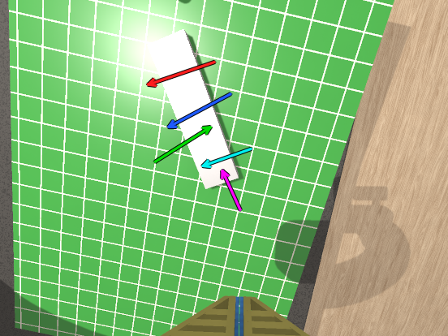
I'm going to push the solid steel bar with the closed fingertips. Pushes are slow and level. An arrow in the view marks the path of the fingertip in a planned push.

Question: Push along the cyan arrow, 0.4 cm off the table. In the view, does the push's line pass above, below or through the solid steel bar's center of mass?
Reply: Below it

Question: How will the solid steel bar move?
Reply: It slides, and turns clockwise by about 30° (seen from above).
